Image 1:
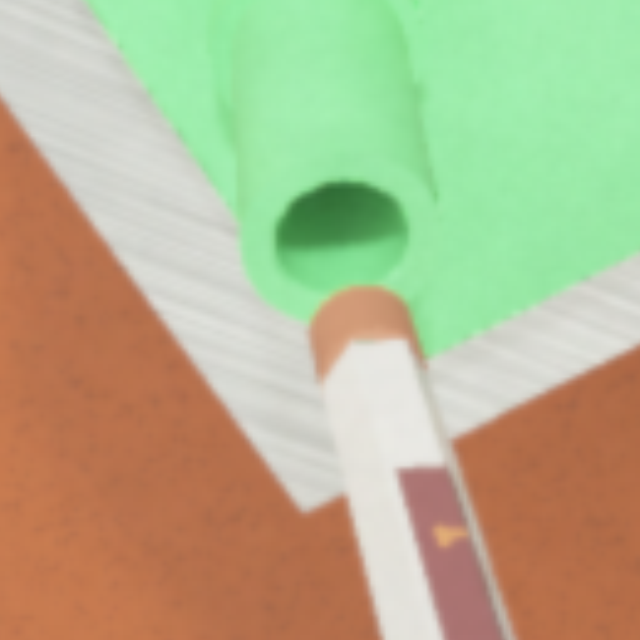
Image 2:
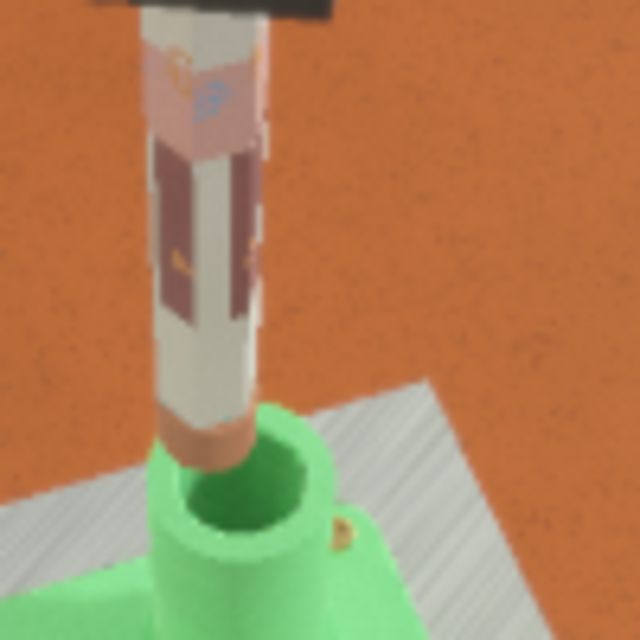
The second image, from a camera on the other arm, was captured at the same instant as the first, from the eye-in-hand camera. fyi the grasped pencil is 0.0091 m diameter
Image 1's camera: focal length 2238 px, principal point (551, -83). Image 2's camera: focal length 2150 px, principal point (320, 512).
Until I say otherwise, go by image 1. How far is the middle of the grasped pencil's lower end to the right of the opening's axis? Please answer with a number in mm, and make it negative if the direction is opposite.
1
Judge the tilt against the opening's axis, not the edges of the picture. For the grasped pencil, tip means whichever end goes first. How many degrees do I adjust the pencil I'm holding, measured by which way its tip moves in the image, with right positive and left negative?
5°
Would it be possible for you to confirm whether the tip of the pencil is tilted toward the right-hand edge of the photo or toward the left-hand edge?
It is tilted toward the left-hand edge.
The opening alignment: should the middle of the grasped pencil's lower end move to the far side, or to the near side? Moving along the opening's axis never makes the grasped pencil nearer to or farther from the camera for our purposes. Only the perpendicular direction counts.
near side
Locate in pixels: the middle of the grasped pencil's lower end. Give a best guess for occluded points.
(358, 323)
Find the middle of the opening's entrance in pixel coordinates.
(342, 241)
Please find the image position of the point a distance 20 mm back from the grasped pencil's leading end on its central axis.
(399, 464)
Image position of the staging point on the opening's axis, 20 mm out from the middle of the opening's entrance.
(359, 376)
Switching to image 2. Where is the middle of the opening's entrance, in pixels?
(240, 478)
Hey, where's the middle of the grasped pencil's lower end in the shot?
(207, 433)
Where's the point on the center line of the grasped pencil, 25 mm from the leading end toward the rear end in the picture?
(206, 286)
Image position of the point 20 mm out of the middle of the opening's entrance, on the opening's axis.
(241, 356)
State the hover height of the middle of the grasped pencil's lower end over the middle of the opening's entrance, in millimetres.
8 mm
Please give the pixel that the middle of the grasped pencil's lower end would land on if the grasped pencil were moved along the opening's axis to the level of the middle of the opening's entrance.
(207, 481)
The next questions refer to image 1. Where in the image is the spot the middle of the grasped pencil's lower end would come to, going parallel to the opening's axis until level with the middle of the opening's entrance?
(351, 269)
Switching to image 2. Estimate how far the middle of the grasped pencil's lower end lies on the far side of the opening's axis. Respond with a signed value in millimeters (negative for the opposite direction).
0
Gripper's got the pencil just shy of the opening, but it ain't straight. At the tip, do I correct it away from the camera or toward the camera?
Toward
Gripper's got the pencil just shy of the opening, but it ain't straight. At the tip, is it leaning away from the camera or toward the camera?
Away
